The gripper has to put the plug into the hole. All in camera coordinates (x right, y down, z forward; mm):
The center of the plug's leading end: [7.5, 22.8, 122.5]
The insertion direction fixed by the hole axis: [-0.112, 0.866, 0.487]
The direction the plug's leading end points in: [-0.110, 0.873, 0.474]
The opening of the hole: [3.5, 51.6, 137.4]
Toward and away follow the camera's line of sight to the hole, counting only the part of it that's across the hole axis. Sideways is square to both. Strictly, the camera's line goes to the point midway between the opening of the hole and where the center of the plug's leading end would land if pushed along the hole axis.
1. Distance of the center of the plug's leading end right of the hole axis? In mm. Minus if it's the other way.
0.2
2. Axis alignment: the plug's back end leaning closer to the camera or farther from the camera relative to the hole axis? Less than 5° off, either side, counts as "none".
none
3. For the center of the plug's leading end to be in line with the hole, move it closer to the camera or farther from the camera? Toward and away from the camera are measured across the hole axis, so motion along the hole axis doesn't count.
Closer
